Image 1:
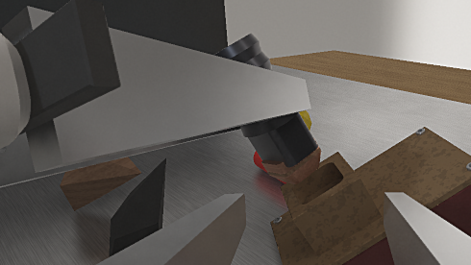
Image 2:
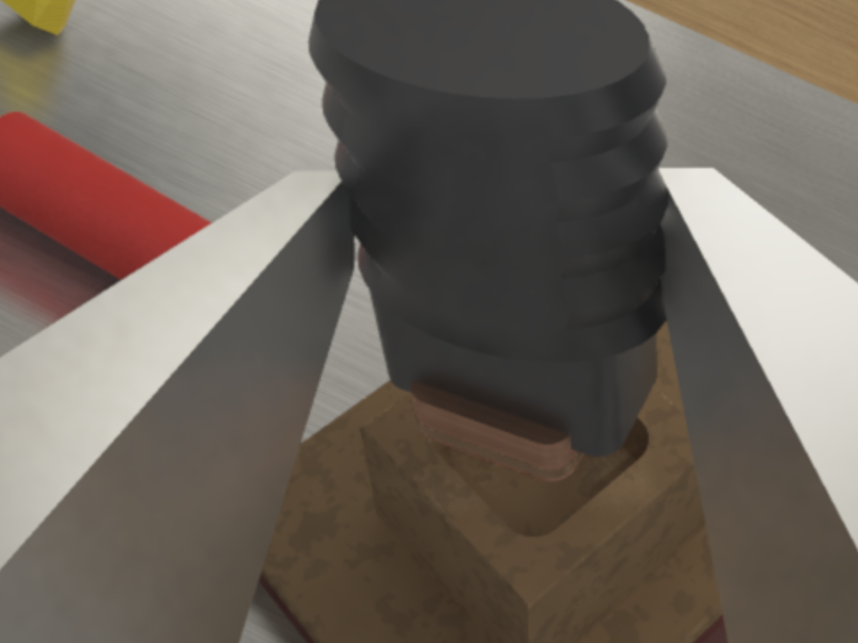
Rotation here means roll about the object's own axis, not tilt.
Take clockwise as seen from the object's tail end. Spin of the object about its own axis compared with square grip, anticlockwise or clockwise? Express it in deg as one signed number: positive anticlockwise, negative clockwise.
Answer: -26
